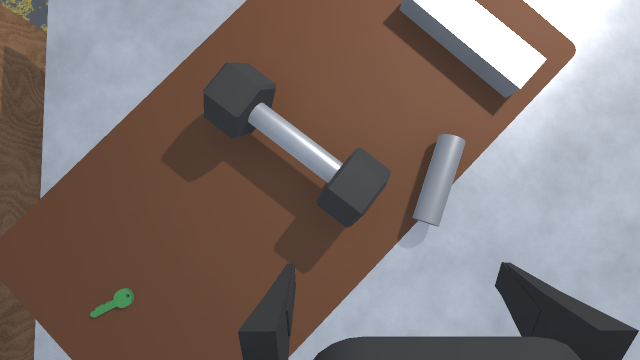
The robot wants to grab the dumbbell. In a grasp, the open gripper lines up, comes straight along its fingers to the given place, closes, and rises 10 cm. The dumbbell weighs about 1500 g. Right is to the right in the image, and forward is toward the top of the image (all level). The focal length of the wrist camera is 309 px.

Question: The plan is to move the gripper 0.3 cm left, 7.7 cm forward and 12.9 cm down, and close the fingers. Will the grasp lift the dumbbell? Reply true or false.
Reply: false
